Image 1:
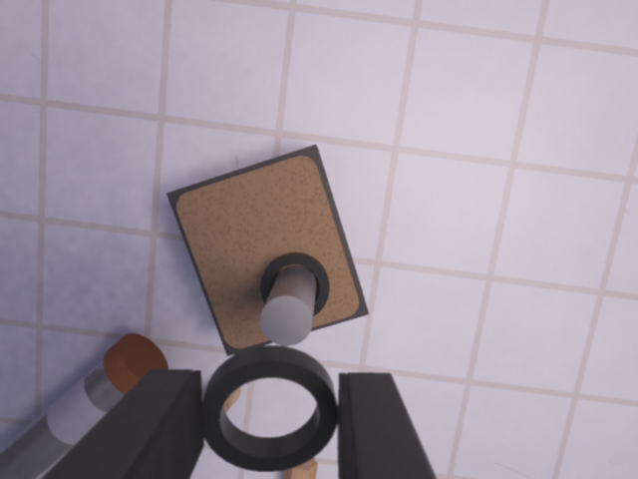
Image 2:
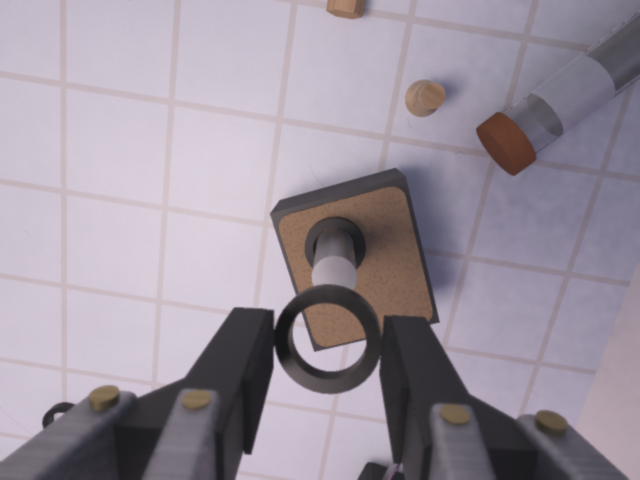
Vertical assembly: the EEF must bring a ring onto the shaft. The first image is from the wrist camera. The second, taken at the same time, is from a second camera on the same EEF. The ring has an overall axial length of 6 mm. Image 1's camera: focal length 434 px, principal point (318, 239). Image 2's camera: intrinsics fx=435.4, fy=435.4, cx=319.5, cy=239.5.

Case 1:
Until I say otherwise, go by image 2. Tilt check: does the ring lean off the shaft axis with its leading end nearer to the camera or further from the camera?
Further
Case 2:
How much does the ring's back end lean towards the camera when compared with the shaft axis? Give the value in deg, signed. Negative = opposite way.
+10
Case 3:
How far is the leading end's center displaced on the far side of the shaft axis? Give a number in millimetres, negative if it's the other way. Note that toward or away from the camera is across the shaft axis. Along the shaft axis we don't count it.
-1
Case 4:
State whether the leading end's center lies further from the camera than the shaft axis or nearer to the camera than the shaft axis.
Nearer
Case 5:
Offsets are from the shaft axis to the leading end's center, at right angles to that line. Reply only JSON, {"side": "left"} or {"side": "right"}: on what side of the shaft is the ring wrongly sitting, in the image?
{"side": "left"}
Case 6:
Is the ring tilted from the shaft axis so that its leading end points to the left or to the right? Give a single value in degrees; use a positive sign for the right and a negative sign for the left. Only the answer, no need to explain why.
+6
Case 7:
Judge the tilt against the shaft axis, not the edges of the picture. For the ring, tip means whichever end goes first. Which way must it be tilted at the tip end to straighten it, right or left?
left
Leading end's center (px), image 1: (270, 400)
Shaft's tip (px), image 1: (286, 321)
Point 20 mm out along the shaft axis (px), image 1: (279, 347)
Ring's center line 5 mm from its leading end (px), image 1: (270, 417)
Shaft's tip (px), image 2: (334, 277)
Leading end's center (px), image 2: (329, 335)
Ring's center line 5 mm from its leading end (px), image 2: (327, 341)
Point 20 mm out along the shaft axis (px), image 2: (333, 299)
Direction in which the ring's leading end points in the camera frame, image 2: [0.15, -0.09, 0.98]
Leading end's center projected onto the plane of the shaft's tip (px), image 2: (331, 275)
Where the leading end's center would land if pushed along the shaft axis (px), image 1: (289, 323)
